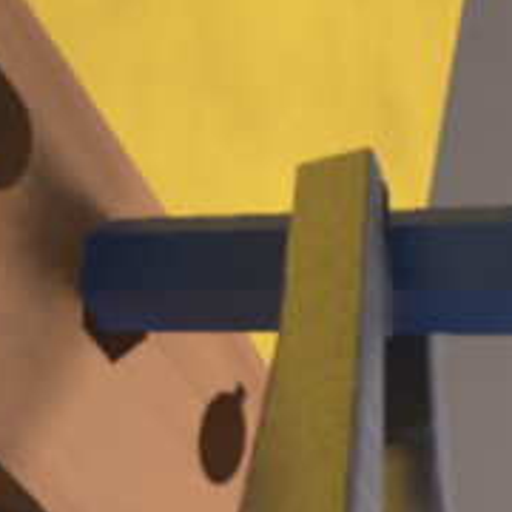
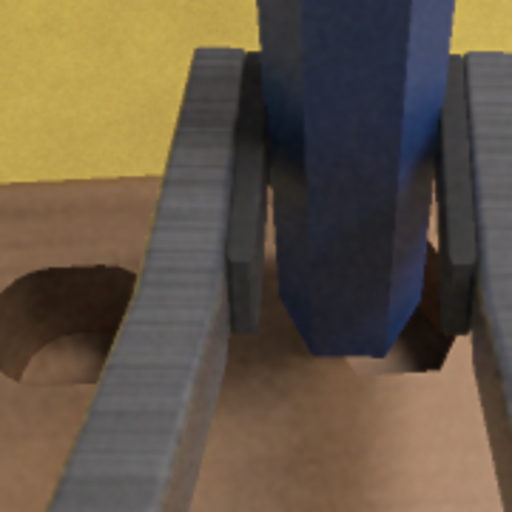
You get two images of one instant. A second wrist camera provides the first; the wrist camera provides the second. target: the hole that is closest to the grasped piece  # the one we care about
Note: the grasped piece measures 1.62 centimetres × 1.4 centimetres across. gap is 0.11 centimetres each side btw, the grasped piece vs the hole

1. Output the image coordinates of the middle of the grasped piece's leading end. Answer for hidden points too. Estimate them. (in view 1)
(112, 274)
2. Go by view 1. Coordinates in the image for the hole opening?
(119, 299)
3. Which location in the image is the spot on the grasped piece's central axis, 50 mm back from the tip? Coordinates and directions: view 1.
(449, 270)
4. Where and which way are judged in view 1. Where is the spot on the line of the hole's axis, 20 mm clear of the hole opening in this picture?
(241, 301)
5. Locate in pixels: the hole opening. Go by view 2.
(393, 305)
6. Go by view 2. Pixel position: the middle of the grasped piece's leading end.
(349, 298)
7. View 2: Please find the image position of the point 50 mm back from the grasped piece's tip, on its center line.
(354, 69)
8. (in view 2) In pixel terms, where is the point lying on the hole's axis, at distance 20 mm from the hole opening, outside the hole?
(400, 233)
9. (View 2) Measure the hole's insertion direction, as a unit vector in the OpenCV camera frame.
[-0.03, 0.56, 0.83]
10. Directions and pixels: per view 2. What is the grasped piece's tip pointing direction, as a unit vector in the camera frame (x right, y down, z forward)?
[-0.03, 0.57, 0.82]
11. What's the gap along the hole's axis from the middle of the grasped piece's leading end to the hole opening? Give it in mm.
1 mm
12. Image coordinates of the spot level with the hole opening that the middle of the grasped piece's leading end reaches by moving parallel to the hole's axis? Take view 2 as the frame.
(349, 302)
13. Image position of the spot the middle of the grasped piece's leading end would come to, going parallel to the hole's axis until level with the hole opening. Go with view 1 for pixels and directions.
(104, 274)
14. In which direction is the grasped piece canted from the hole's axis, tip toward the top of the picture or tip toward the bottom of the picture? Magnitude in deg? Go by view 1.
down, 1°
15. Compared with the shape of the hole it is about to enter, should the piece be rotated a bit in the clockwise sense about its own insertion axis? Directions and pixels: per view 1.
No
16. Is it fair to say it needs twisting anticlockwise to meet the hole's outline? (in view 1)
Yes
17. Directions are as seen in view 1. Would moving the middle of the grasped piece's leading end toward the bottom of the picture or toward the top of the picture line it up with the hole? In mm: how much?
down, 4 mm
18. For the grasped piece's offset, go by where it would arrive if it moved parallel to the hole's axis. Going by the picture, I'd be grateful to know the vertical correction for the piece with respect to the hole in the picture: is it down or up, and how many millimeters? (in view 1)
Down, 4 mm
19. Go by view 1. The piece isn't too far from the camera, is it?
No, it isn't.
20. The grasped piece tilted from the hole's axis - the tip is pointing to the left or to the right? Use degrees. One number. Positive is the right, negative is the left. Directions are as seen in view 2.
0
